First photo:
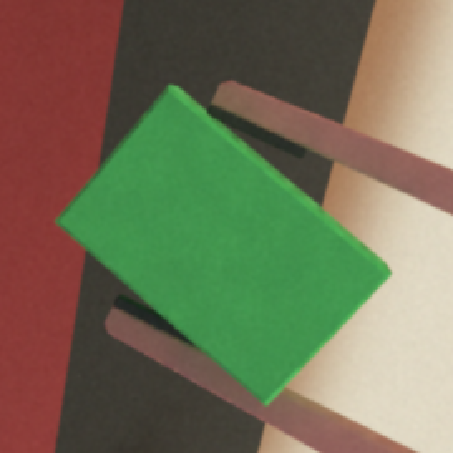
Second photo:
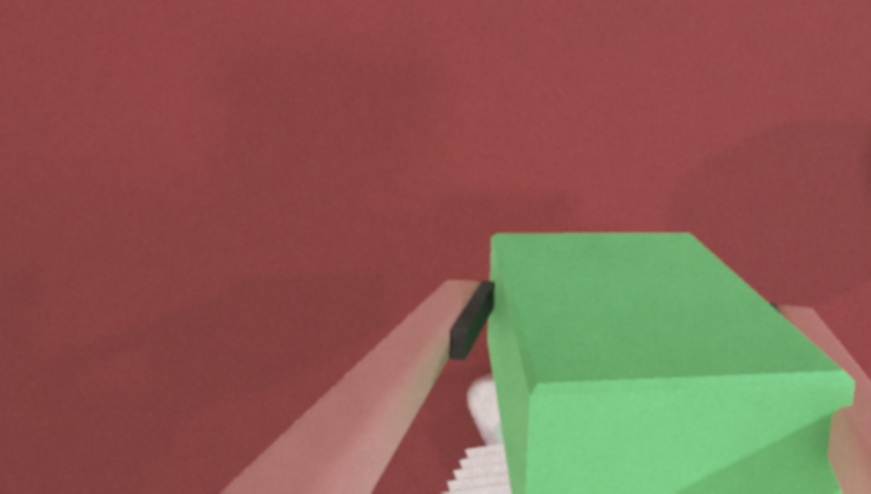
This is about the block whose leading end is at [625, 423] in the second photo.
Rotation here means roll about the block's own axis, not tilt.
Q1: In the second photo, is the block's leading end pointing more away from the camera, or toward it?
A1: away
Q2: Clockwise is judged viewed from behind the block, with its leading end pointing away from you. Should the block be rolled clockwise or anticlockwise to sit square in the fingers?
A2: clockwise
